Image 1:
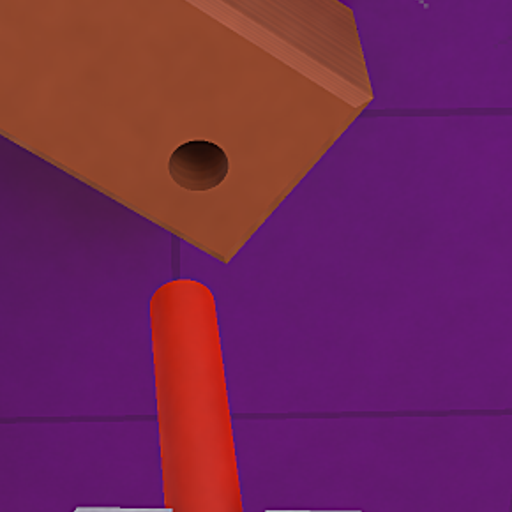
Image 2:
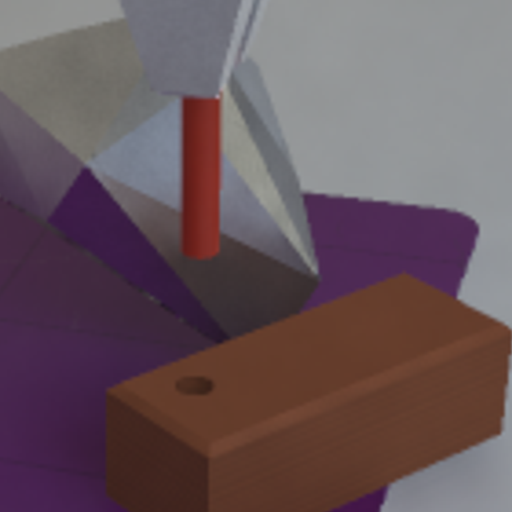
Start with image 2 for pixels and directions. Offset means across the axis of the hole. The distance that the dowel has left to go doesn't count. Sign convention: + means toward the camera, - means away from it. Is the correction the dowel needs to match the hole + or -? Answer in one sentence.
The correction is +.
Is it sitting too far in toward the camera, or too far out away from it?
Too far out away from it
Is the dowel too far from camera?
Yes
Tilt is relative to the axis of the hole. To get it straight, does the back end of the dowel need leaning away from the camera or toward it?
Away from the camera
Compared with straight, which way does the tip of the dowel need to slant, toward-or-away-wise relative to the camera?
Toward the camera
